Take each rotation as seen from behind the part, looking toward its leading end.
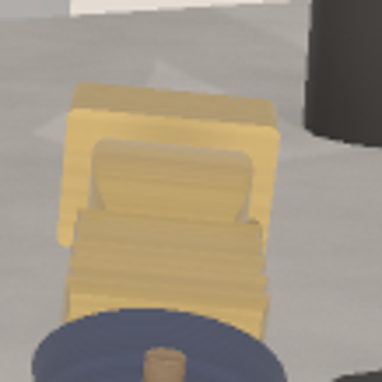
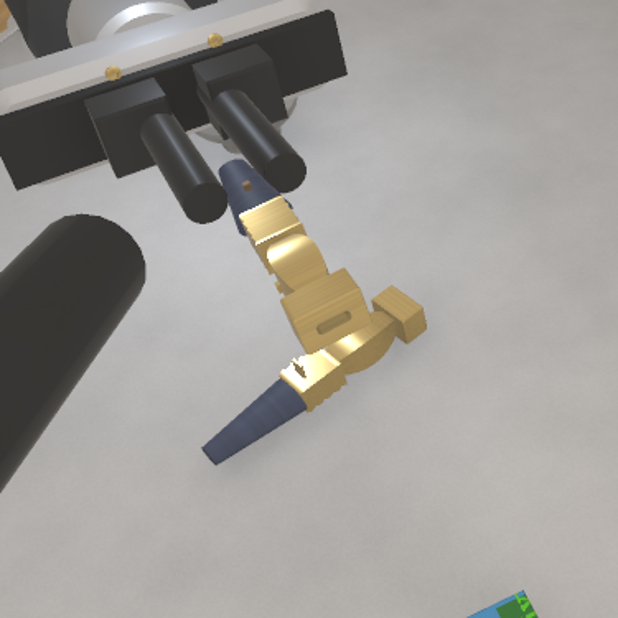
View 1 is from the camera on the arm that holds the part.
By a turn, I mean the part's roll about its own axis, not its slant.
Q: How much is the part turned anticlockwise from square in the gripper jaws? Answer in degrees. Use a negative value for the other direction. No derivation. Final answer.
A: -5.3
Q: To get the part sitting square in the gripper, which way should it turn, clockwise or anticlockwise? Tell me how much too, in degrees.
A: Anticlockwise, 5.3 deg
